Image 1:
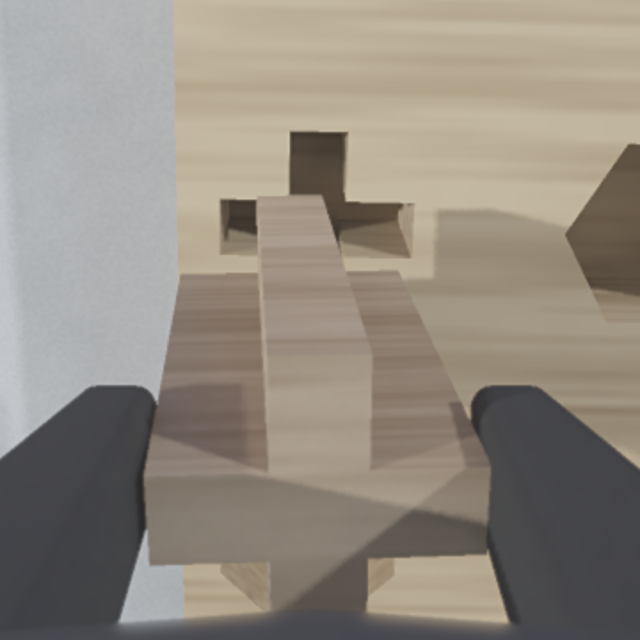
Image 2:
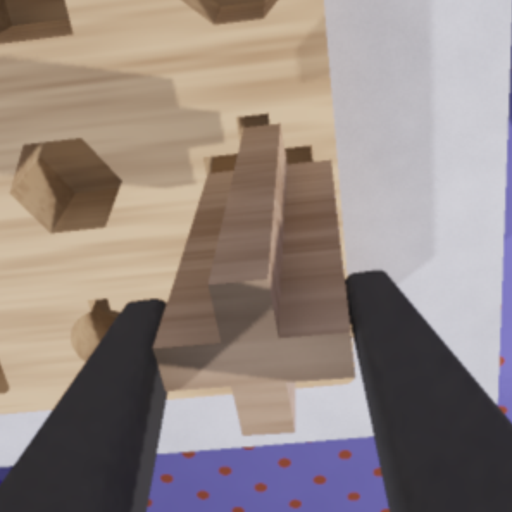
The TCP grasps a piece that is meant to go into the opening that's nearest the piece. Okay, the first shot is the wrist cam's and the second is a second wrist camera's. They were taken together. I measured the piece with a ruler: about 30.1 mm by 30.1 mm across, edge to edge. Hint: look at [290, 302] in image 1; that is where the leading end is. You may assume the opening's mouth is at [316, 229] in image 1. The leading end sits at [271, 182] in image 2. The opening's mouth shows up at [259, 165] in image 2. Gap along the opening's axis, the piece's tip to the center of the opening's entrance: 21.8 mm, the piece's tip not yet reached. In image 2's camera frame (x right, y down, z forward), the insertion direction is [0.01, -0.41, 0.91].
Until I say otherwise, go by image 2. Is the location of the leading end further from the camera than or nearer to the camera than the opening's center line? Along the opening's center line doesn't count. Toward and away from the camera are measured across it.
nearer
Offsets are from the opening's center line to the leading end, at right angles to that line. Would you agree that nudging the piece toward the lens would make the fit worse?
Yes
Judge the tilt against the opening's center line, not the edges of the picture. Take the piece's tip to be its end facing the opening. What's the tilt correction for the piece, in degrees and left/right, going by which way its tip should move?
3° left
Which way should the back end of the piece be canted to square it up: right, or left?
It should be canted right.
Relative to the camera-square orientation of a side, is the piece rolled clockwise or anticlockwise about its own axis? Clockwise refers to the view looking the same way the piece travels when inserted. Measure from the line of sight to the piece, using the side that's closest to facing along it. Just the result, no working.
anticlockwise
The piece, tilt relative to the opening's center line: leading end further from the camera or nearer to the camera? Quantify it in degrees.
0°
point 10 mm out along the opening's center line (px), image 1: [317, 245]
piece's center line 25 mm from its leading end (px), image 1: [299, 367]
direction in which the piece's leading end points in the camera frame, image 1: [-0.06, -0.35, 0.94]
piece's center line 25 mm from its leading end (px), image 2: [266, 237]
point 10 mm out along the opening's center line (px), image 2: [258, 181]
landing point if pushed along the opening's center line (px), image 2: [271, 147]
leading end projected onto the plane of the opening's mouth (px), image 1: [290, 260]
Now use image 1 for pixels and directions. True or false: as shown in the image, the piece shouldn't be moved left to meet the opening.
True
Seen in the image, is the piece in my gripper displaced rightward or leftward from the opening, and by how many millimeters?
Leftward, 4.1 mm
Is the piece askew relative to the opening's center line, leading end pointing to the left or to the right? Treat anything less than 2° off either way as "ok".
left
